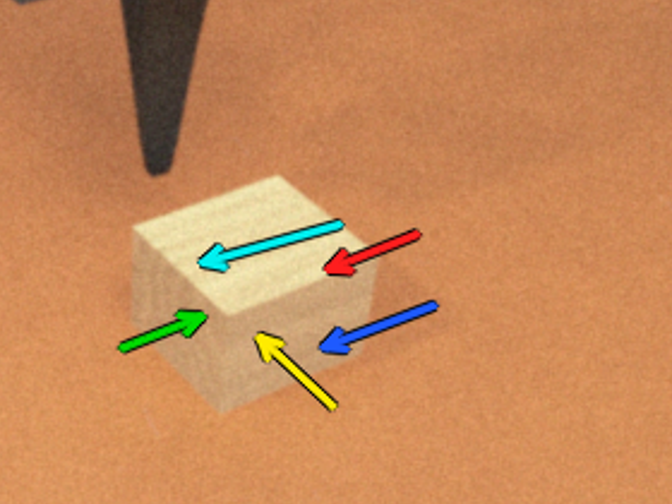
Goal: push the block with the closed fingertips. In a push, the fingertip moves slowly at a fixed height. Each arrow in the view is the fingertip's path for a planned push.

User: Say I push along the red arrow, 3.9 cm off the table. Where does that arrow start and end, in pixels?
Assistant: From (416, 234) to (329, 268)

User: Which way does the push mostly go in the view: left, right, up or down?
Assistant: left

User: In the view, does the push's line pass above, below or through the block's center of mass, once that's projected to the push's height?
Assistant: Below it

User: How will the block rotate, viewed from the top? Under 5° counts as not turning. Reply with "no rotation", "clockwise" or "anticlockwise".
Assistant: clockwise
